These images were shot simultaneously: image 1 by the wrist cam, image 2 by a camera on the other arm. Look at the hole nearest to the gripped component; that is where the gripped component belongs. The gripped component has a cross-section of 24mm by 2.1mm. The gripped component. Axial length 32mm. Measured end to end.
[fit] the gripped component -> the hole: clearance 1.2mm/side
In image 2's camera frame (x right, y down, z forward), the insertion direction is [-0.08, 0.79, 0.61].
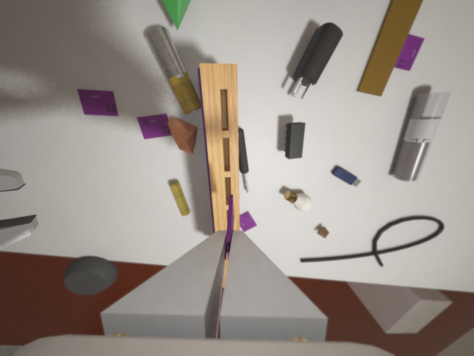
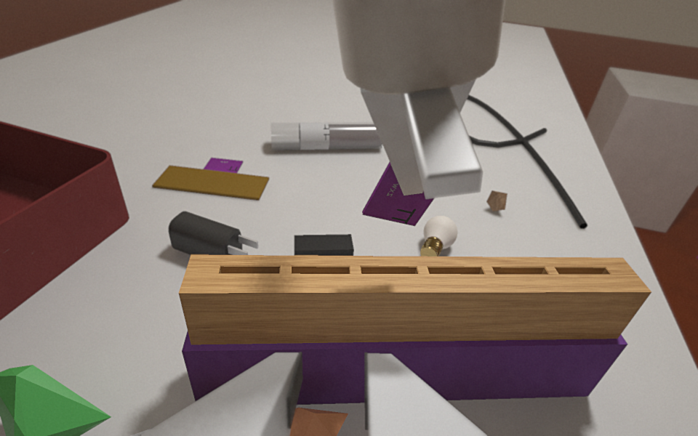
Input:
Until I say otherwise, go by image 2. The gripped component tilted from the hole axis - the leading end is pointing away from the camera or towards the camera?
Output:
Away

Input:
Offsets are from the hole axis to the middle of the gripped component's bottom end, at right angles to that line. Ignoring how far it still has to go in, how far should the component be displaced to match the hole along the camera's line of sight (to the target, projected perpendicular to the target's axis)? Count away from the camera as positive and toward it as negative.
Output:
+1 mm

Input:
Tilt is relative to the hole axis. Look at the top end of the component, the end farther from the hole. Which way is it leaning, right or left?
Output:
Right

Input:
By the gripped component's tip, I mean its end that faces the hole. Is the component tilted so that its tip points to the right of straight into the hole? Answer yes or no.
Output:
no
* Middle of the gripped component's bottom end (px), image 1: (231,207)
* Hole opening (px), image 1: (228,191)
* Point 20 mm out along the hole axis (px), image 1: (230,204)
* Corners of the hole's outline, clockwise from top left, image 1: (224,177), (230,177), (231,204), (226,205)
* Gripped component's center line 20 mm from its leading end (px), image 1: (230,233)
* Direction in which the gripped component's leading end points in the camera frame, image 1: [0.02, -0.63, 0.78]
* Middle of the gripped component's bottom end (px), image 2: (388,219)
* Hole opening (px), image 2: (389,269)
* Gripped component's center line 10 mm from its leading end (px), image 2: (398,203)
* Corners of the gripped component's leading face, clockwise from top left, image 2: (361,211), (414,222), (414,226), (362,215)
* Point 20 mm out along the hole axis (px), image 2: (395,236)
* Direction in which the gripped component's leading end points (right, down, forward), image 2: [-0.35, 0.65, 0.68]
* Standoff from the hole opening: 30 mm
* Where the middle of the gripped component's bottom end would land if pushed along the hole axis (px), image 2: (380,269)
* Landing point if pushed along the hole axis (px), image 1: (227,187)
